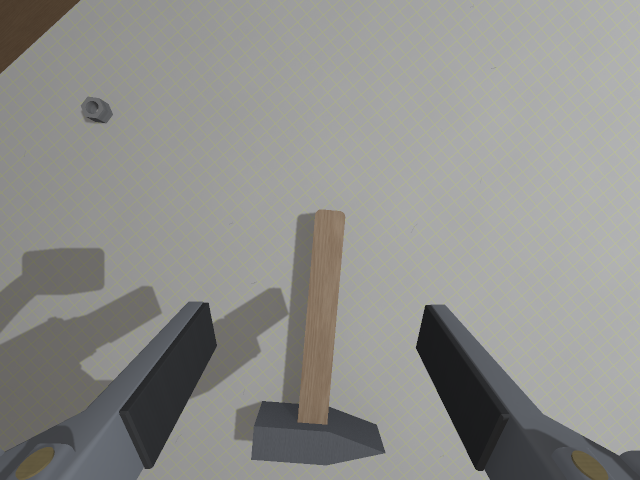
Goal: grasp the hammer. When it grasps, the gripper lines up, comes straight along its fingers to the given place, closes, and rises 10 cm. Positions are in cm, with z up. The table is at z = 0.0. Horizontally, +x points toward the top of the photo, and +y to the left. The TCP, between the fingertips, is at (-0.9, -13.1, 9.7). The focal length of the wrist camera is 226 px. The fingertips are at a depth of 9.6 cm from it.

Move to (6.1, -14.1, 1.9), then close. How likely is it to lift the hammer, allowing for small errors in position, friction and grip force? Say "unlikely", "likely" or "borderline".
unlikely
